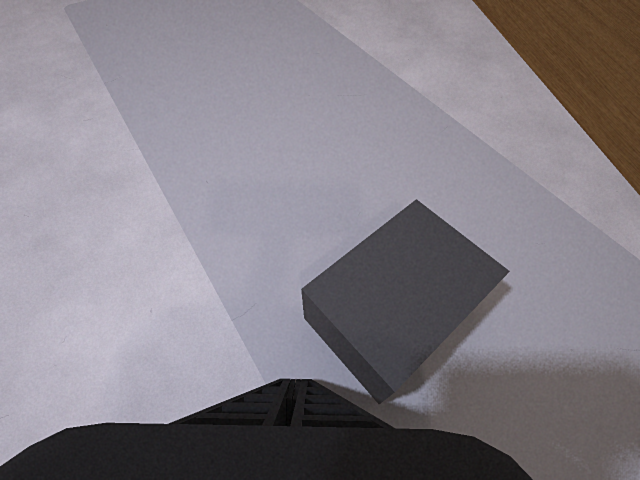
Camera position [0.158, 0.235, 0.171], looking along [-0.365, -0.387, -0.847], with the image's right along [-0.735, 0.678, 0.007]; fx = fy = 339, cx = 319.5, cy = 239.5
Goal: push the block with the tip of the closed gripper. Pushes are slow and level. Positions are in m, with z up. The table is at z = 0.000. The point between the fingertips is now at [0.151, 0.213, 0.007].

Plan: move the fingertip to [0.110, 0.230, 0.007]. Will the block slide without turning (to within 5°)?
No.
